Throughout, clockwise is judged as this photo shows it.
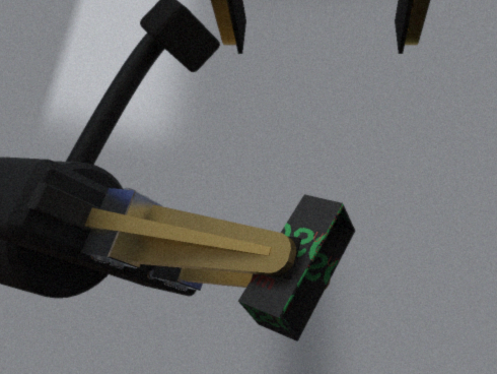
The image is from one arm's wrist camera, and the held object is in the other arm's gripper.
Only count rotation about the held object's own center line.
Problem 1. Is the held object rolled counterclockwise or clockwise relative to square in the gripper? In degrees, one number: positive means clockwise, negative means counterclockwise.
17.0
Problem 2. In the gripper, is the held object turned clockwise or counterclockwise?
Clockwise
